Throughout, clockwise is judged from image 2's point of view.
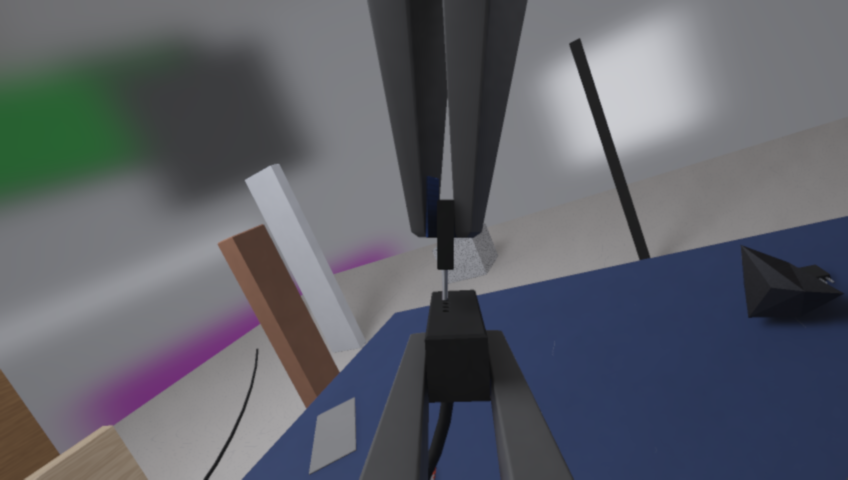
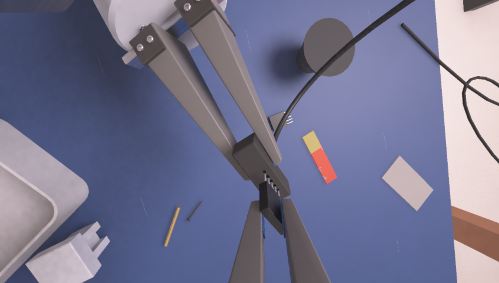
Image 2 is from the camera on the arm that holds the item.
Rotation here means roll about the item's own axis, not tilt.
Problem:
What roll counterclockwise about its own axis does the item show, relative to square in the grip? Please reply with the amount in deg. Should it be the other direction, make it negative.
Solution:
+28
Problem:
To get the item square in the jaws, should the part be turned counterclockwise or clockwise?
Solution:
Clockwise
